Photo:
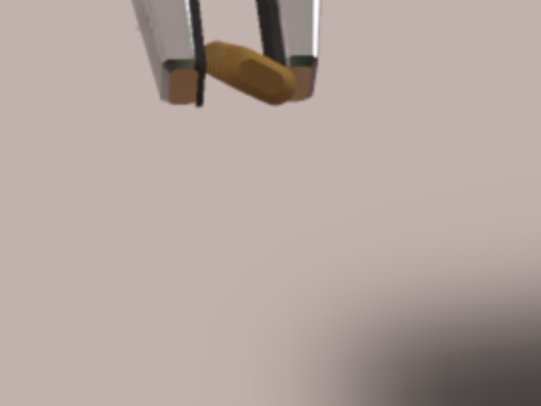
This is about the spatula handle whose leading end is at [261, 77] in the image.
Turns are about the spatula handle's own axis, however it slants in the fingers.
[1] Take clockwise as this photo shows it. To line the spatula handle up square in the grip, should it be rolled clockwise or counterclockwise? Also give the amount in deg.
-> 30° counterclockwise
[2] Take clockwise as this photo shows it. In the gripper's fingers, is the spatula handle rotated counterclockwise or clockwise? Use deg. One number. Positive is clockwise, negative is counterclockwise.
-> 30
